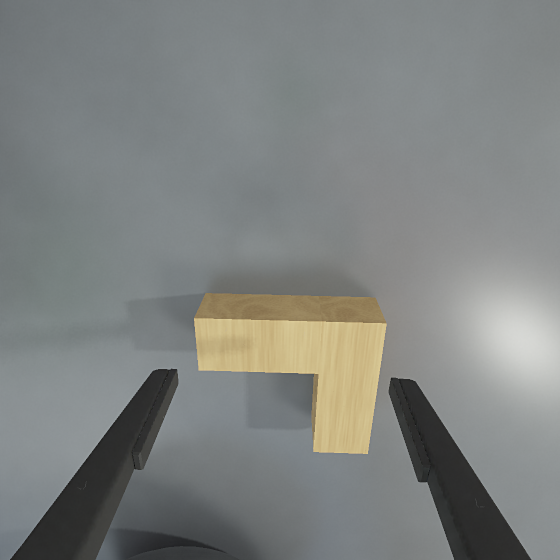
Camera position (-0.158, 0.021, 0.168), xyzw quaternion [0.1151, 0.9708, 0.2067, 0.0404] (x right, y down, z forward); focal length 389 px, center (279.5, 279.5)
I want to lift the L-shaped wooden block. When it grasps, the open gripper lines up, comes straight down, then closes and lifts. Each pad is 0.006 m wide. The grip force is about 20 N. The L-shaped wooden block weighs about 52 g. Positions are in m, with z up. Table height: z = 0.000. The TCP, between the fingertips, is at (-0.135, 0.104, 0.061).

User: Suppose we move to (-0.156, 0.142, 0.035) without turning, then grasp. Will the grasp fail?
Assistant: Yes

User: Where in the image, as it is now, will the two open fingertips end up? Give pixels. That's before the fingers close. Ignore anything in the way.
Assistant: (268, 399) and (435, 406)
